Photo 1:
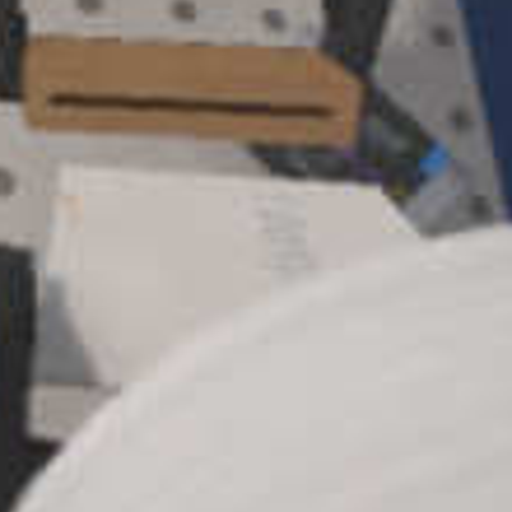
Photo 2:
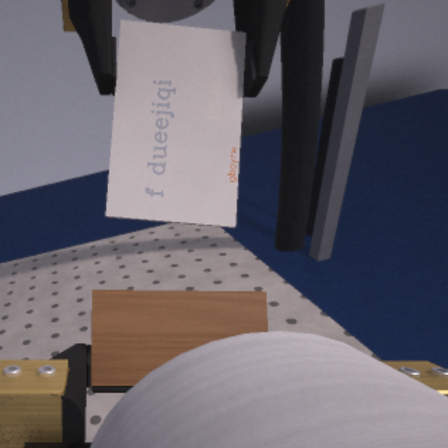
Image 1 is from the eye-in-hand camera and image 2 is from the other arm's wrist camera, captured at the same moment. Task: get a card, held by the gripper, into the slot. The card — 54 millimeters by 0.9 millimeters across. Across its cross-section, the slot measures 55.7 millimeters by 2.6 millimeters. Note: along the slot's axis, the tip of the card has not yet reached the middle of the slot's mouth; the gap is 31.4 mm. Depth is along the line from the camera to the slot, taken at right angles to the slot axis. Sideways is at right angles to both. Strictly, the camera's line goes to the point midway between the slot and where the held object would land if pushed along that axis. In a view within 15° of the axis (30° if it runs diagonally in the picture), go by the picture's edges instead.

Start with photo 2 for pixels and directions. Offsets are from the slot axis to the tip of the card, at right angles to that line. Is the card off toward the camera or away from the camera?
away from the camera
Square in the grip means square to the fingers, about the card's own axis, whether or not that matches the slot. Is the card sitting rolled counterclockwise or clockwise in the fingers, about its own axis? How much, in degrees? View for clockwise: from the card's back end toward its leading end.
0°
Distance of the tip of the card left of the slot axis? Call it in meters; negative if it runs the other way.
0.0015
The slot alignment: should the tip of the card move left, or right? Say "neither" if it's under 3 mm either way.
neither
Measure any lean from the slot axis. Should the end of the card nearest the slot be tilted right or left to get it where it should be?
right
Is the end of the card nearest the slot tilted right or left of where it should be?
left
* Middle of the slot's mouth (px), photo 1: [192, 107]
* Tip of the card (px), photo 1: [218, 178]
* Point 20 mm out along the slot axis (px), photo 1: [208, 134]
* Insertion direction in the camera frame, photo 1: [-0.02, -0.34, 0.94]
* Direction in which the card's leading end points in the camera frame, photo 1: [0.05, -0.30, 0.95]
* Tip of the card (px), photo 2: [170, 222]
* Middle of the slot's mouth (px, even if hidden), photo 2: [175, 294]
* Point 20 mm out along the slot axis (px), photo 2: [174, 244]
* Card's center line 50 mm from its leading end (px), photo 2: [178, 106]
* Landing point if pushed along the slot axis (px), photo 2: [171, 296]
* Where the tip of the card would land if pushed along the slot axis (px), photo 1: [192, 130]
